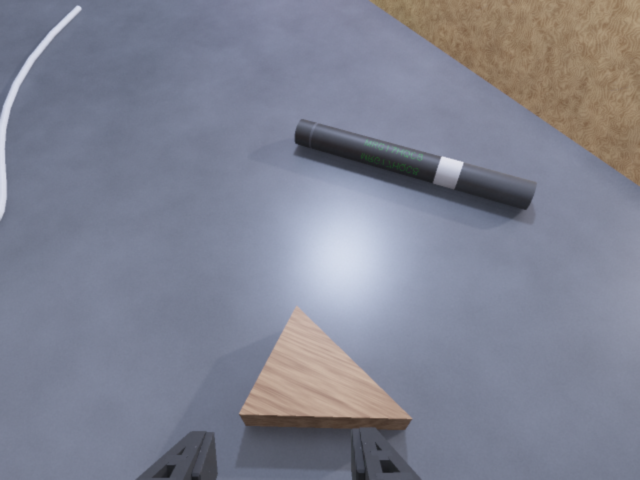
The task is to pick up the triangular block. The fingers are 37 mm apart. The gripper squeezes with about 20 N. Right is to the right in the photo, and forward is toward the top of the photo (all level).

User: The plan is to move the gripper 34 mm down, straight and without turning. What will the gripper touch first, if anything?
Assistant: Nothing

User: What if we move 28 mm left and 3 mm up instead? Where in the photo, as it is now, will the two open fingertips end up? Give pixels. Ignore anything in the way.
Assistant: (108, 450) and (246, 447)

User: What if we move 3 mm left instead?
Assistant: (205, 452) and (339, 449)

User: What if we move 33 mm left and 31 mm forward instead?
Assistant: (126, 345) and (243, 342)

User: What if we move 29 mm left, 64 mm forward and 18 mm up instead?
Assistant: (145, 228) and (258, 226)

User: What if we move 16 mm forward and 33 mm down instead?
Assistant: (240, 421) and (344, 419)
